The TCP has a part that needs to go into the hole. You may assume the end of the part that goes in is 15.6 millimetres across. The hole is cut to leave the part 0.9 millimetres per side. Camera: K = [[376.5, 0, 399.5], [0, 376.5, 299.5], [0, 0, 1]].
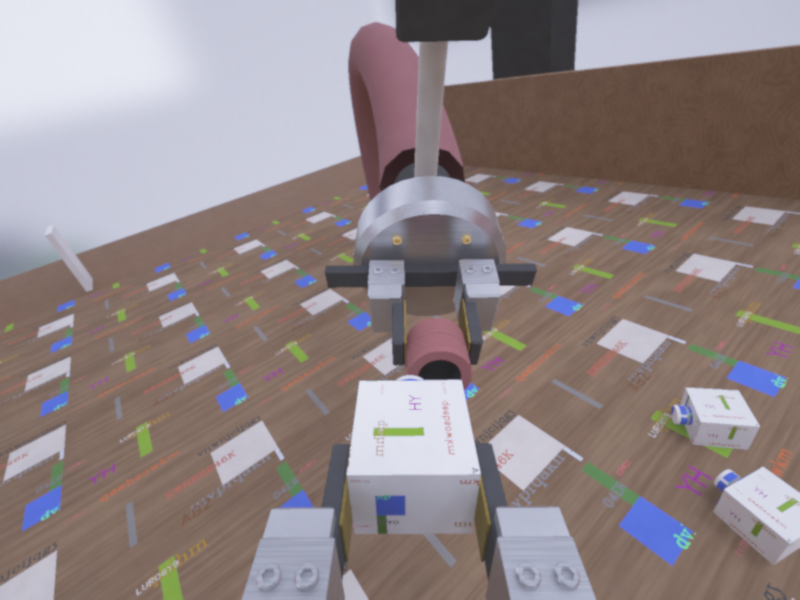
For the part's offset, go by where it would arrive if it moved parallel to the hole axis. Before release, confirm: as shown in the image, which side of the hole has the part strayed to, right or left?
Left
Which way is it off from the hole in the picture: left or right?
Left
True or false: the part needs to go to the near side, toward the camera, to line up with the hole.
True
